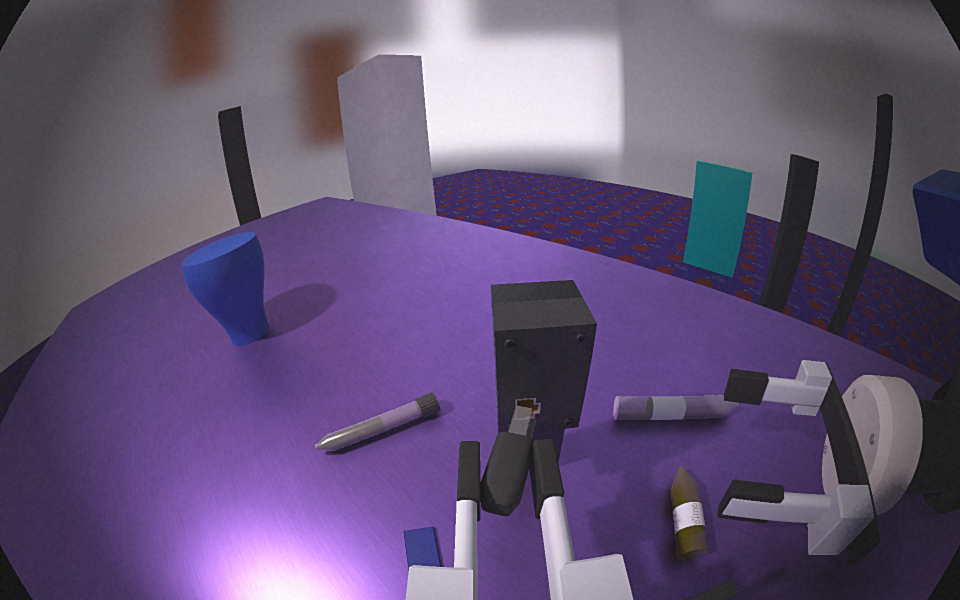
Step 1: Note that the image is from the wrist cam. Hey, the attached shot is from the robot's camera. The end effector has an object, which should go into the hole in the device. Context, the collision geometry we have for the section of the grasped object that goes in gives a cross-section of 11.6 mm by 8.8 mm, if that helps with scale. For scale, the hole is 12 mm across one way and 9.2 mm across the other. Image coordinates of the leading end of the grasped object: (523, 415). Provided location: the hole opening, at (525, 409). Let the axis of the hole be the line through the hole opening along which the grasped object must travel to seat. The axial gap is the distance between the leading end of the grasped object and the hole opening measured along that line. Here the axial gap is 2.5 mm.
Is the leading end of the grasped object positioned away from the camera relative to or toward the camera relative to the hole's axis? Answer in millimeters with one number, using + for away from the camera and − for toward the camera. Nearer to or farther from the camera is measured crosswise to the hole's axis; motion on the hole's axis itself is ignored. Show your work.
Tip at (523, 415), hole at (525, 409)
Gap along the axis ≈ 2.5 mm
Pushed straight in, it lands at (522, 411)
Its miss has a component of 1.2 px away from the camera
Scale that way ≈ 1.53 px/mm
Offset = 1.2 / 1.53 = 0.8 mm
Answer: +0.8
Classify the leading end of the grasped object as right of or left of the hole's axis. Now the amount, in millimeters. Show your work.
Tip at (523, 415), hole at (525, 409)
Gap along the axis ≈ 2.5 mm
Pushed straight in, it lands at (522, 411)
Its miss has a component of 2.9 px left
Scale that way ≈ 2.38 px/mm
Offset = 2.9 / 2.38 = 1.2 mm
Answer: left, 1.2 mm
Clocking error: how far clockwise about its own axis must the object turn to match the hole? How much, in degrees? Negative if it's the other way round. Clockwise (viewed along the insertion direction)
-3
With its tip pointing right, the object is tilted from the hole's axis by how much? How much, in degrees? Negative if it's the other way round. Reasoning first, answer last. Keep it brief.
Tip at (523, 415)
30 mm back along its center line: (505, 475)
If it were straight, that would be at (531, 476)
The difference has a component of 25.4 px left
At about 2.8 px/mm, that's 25.4 / 2.8 = 9.1 mm
Its back end leans asin(9.1 / 30) = 18° that way, so its tip points right
Answer: +18
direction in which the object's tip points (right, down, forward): [0.29, -0.50, 0.82]
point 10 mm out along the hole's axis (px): (528, 427)
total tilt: 18°
